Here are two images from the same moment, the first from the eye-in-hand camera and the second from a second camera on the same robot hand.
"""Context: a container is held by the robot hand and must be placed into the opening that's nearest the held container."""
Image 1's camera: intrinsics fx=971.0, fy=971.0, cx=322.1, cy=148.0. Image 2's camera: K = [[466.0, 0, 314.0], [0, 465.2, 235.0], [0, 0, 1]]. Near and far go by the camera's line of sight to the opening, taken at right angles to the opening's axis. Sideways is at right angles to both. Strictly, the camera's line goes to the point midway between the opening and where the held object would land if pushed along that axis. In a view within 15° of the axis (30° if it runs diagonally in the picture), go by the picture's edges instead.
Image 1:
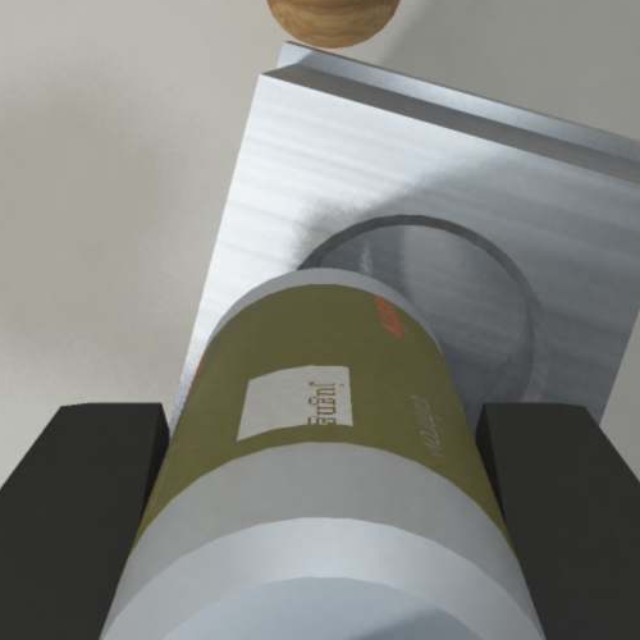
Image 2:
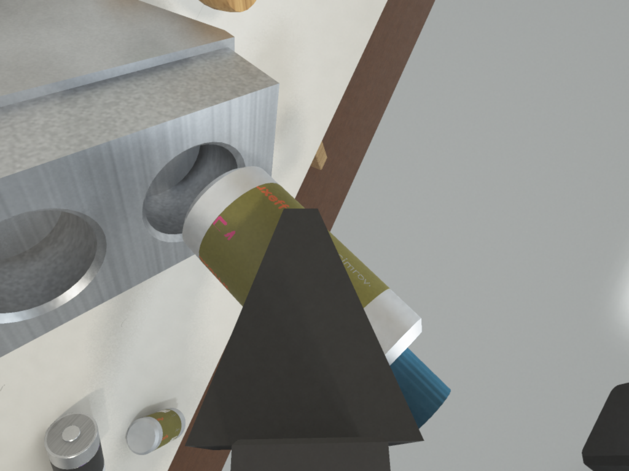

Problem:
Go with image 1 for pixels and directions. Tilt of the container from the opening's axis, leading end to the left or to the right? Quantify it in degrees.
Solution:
8° left

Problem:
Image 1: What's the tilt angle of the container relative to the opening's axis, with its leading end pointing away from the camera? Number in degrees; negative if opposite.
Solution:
3

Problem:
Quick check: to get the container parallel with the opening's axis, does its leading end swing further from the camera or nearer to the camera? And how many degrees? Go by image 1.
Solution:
3° nearer

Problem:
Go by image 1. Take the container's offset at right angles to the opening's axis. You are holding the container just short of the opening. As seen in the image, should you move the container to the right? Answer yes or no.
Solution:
Yes

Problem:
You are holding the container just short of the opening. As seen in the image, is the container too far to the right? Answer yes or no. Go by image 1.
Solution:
No
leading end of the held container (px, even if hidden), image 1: [322, 383]
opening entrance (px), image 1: [409, 349]
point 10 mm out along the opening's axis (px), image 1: [402, 380]
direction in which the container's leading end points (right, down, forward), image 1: [0.00, -0.13, 0.99]
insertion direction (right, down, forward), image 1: [0.16, -0.14, 0.98]
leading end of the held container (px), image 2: [221, 203]
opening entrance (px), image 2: [197, 194]
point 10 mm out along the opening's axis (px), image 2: [219, 215]
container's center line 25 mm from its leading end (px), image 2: [290, 273]
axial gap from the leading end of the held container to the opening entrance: 13.5 mm
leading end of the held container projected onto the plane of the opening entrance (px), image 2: [190, 173]
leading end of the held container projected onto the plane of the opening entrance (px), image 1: [340, 340]
